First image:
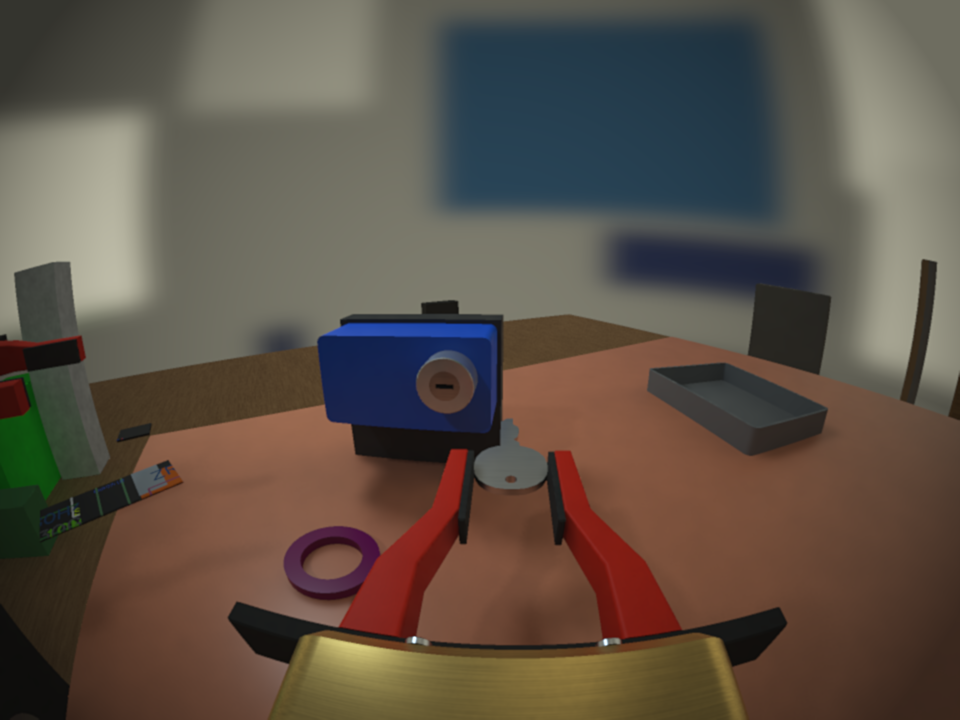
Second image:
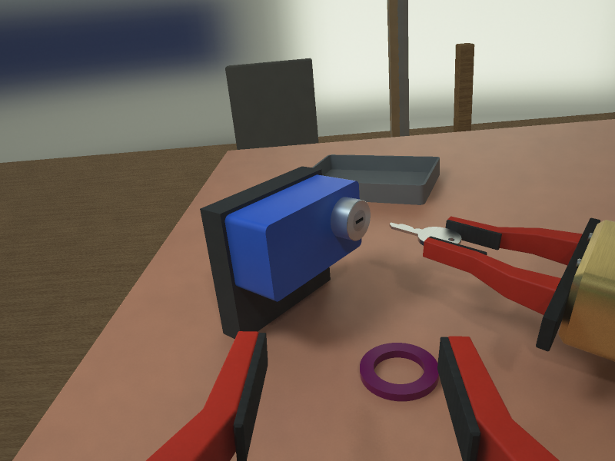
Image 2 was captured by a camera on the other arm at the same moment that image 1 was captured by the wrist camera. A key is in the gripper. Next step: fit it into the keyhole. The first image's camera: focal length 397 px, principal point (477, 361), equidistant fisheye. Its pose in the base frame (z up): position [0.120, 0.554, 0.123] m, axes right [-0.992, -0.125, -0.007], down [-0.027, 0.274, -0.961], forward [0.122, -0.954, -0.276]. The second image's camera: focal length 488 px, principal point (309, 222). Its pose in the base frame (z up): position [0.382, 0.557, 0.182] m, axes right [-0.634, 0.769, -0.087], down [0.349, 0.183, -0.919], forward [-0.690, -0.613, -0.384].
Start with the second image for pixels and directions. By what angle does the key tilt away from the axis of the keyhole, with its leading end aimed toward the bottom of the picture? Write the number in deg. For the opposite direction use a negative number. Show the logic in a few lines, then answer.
Leading end at (390, 224)
30 mm back along its center line: (433, 236)
If it were straight, that would be at (432, 233)
The difference has a component of 3.0 px toward the bottom of the picture
At about 1.6 px/mm, that's 3.0 / 1.6 = 1.9 mm
Its back end leans asin(1.9 / 30) = 4° that way, so its leading end points toward the top of the picture
So: -4
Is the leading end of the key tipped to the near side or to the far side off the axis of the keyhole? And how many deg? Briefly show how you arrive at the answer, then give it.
If it were straight, the key would be seen about 61° from end-on
It's seen about 67° from end-on
Its back end leans 67 - 61 = 6° to the far side, so its leading end points to the near side
So: 6 degrees to the near side
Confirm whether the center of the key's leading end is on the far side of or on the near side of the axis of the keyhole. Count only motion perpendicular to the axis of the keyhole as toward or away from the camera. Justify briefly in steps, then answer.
The second image: leading end at (390, 224), keyhole at (359, 220)
The first image: leading end at (509, 420), keyhole at (444, 386)
Let g be the gap along the axis, d the offset away from the second image's camera, and s the offset downward in the second image
s ≈ -1.8 mm
In the second image it looks 20.4 mm out along the axis: 0.85 g + 0.53 d = 20.4
In the first image it looks 31.2 mm across the axis (right is positive): 1.0 d + 0.07 s = 31.2
Solving: g = 4.5 mm, d = 31.3 mm
So: far side
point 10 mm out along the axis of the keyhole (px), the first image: (439, 394)
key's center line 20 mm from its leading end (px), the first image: (510, 446)
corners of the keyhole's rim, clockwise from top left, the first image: (435, 383), (453, 384), (453, 389), (435, 388)
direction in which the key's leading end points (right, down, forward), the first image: [0.06, -0.37, 0.93]
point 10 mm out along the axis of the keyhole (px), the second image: (373, 223)
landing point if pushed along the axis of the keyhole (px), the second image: (384, 223)
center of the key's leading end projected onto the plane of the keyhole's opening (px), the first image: (510, 416)
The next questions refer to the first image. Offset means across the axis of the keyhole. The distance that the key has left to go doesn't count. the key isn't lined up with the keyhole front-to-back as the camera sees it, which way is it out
back, away from the camera
